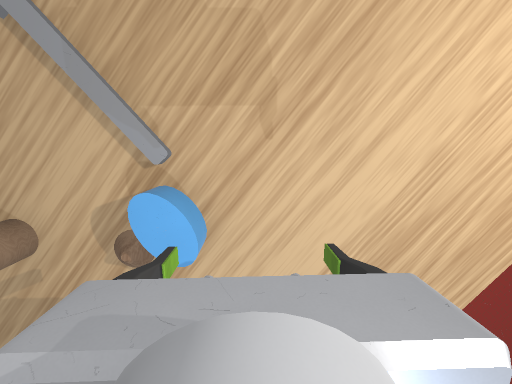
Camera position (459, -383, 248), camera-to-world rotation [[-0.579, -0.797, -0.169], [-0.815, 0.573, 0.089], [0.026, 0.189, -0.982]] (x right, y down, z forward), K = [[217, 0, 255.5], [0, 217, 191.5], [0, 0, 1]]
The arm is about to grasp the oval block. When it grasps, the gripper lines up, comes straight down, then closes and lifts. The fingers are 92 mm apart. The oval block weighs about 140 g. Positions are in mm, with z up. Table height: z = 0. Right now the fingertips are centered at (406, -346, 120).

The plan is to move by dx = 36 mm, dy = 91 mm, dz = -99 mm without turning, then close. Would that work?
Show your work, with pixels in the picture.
Open fingertips: (121, 232) and (206, 231)
Their height above the table: 21 mm
Way in: clear.
The fingers overlap it by 22 mm from their tips.
Width at the pads: 57 mm
Once gripped, the pads press on it about 15° from head-on.
Weight: about 140 g
Center of mass: (171, 223), 10 mm horizontally from the middle of where it's gripped
The pads can hold that.
Answer: Yes

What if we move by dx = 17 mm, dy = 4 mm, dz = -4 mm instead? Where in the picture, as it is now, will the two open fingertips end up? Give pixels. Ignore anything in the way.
(158, 235) and (302, 232)

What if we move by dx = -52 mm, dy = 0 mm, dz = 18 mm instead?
(224, 335) and (379, 330)

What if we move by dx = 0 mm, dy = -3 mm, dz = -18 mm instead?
(190, 240) and (319, 238)

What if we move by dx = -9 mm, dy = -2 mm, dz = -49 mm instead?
(205, 234) and (312, 232)
